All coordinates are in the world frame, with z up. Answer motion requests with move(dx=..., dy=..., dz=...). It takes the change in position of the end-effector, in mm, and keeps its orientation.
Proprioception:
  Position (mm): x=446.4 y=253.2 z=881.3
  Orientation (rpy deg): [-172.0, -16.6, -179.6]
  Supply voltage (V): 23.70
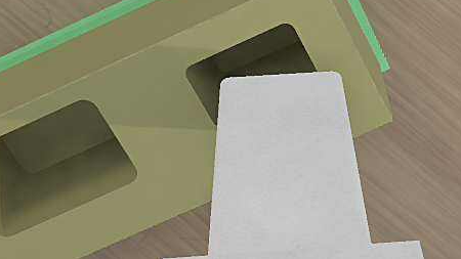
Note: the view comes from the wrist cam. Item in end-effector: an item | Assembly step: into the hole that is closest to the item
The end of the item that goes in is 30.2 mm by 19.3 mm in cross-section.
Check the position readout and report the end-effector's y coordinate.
253.2
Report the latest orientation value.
[-172.0, -16.6, -179.6]
